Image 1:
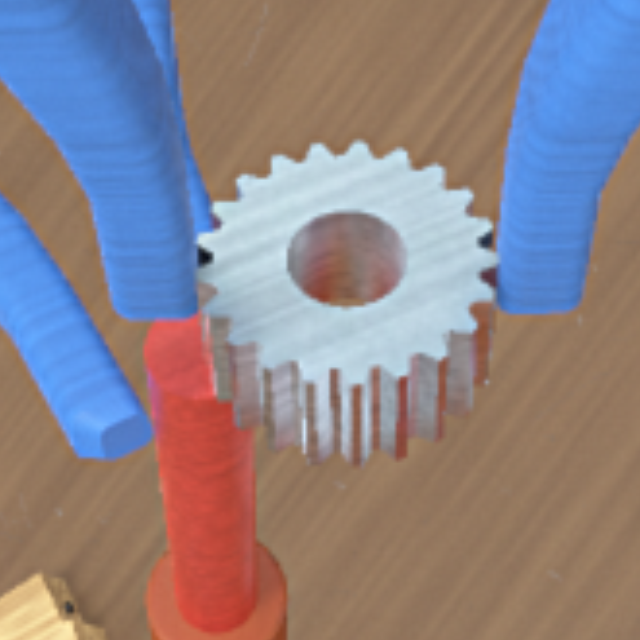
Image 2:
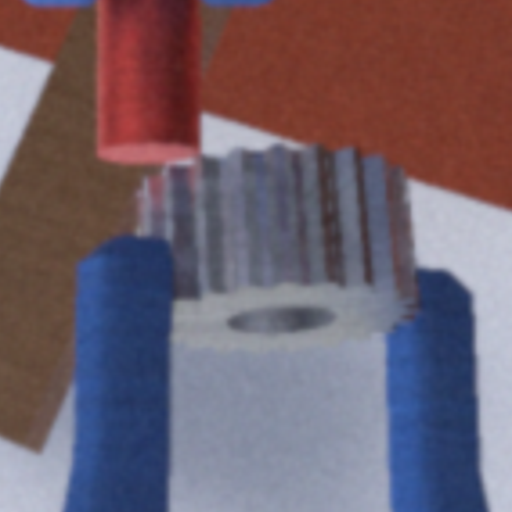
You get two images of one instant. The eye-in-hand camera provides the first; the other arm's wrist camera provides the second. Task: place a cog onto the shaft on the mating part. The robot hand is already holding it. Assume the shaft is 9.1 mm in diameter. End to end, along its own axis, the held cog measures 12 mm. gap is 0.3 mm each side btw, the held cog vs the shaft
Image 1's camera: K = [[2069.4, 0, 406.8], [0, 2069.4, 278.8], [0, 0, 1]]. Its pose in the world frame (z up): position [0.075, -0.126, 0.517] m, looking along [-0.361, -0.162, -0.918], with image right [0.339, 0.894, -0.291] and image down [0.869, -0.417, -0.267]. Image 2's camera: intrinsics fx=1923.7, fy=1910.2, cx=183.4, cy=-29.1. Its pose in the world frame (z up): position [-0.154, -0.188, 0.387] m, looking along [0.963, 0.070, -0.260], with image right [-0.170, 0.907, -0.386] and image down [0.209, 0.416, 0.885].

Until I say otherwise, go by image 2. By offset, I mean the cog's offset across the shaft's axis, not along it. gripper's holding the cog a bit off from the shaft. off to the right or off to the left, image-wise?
to the right
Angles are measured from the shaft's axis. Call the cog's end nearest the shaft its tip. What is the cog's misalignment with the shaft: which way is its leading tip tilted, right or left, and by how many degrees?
Left, 2 degrees
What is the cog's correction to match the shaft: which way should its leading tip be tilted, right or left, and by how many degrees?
Right, 2 degrees
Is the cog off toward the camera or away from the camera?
away from the camera
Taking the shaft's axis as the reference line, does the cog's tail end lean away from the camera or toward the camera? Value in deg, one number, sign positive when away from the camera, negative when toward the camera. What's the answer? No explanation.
-9
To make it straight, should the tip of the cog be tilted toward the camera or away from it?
The tip should be tilted 9° toward the camera.
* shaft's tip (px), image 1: [198, 349]
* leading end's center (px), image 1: [348, 344]
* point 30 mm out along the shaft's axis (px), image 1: [184, 167]
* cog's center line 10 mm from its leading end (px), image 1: [347, 273]
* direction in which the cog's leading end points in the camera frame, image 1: [-0.01, 0.60, 0.80]
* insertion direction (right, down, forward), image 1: [-0.06, 0.47, 0.88]
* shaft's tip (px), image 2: [149, 154]
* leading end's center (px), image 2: [272, 188]
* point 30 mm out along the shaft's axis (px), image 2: [151, 510]
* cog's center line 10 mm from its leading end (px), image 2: [280, 296]
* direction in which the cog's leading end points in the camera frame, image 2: [-0.05, -0.91, 0.42]
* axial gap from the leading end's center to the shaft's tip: 2.0 mm
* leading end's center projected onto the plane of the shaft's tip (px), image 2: [272, 166]
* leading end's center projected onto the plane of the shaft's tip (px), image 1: [347, 355]
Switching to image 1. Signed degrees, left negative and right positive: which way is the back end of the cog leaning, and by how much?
-2°
